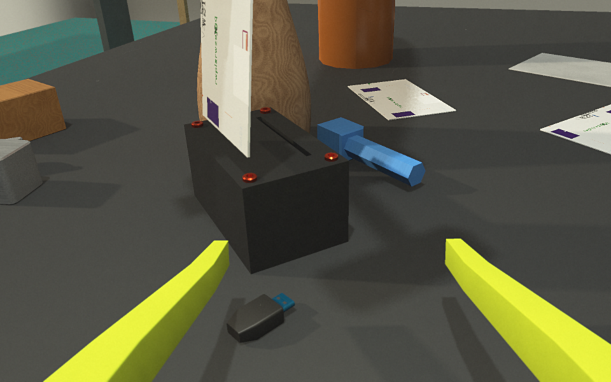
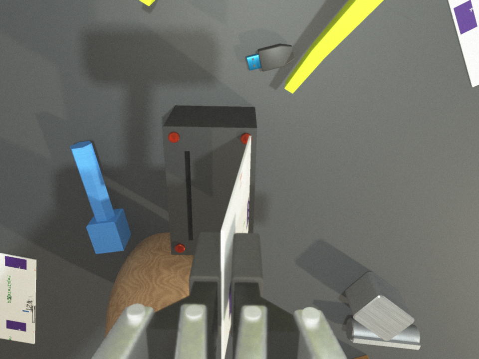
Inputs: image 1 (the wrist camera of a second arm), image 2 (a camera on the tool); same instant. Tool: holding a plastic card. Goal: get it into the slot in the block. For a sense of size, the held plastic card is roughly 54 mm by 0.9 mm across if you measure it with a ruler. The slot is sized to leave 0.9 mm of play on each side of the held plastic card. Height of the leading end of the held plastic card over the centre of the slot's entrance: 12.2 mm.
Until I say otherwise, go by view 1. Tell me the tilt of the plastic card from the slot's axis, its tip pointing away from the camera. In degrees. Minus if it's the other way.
-2
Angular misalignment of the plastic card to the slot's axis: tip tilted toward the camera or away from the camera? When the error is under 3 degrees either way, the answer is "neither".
neither
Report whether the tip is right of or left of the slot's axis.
left
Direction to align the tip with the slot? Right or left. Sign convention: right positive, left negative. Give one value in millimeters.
25
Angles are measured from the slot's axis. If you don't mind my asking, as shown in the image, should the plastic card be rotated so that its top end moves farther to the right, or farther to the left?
Its top end should move 6° farther to the left.
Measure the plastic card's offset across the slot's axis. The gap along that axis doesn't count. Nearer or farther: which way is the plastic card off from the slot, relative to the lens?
Nearer
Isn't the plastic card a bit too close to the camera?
Yes
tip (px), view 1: x=223, y=134
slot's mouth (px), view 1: x=281, y=134
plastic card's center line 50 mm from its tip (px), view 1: x=223, y=7
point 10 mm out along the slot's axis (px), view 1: x=280, y=114
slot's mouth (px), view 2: x=188, y=198
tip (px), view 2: x=248, y=185
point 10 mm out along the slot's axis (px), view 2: x=186, y=206
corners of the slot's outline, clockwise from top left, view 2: x=184, y=151, x=189, y=151, x=193, y=240, x=188, y=240
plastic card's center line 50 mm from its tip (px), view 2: x=236, y=240
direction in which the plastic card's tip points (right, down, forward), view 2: [0.12, -0.42, 0.90]
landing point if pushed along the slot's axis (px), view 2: x=248, y=175
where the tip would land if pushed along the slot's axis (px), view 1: x=226, y=161
